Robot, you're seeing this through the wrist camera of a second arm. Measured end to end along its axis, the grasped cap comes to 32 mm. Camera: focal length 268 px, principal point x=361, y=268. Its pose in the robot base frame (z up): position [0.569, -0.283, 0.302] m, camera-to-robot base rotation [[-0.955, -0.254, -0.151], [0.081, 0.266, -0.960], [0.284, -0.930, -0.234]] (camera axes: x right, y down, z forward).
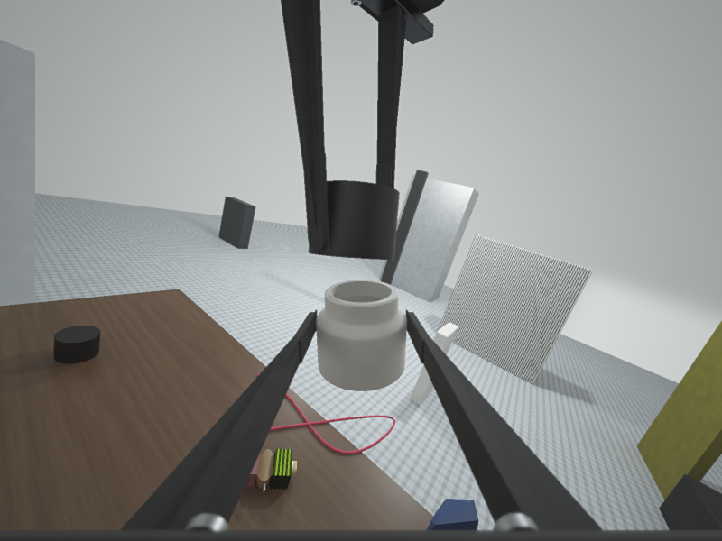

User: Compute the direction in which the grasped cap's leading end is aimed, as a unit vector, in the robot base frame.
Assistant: [-0.20, 0.18, -0.96]
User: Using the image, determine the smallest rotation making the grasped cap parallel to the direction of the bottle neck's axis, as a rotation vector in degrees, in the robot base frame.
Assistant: [-10, 5, 3]
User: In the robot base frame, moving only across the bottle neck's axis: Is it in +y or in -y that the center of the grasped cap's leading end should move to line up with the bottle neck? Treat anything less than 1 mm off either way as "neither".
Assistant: +y
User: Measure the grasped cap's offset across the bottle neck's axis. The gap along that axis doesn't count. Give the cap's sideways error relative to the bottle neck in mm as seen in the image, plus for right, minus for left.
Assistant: -4.9 mm
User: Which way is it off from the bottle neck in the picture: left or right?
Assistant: Left
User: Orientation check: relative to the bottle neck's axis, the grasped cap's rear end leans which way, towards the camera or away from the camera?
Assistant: away
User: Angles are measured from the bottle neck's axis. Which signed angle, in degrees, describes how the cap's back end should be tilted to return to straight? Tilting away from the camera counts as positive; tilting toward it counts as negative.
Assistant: -11°
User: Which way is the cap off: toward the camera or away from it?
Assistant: Away from the camera, 4.1 mm.
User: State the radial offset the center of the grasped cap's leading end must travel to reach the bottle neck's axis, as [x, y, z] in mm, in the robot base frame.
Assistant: [-4.4, 4.4, 1.3]
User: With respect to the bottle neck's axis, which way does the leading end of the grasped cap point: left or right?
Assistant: left
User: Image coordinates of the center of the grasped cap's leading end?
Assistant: x=351, y=255
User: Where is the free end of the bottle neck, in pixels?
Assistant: x=361, y=290
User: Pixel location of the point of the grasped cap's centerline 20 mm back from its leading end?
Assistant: x=354, y=215
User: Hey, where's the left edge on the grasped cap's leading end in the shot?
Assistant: x=309, y=252
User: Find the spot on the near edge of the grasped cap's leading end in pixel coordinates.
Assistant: x=351, y=257
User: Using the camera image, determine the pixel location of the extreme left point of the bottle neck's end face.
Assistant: x=326, y=290
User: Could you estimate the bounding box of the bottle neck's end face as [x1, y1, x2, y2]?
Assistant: [325, 279, 397, 304]
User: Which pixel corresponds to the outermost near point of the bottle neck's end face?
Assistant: x=362, y=304
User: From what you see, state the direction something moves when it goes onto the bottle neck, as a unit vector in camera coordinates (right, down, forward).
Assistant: [0.00, 0.96, 0.27]
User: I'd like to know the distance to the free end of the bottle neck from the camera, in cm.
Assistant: 13.4 cm
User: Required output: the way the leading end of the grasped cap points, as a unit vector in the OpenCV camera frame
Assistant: [-0.07, 0.99, 0.08]
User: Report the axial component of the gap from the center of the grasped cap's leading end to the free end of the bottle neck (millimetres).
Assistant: 17.0
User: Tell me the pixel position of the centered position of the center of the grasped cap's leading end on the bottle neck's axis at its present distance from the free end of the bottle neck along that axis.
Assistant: x=361, y=257
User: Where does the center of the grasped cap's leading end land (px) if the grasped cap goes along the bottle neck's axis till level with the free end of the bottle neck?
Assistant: x=351, y=288
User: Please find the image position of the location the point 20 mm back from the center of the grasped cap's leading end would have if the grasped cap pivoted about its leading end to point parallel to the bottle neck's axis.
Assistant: x=351, y=215
